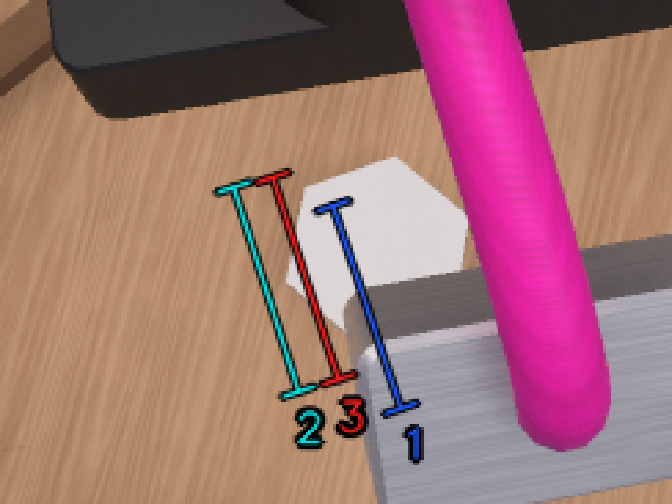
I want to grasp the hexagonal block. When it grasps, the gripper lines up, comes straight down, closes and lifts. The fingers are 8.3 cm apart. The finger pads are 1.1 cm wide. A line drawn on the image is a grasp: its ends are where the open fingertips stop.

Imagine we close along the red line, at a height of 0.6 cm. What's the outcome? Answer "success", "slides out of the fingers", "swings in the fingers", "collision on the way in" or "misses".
slides out of the fingers
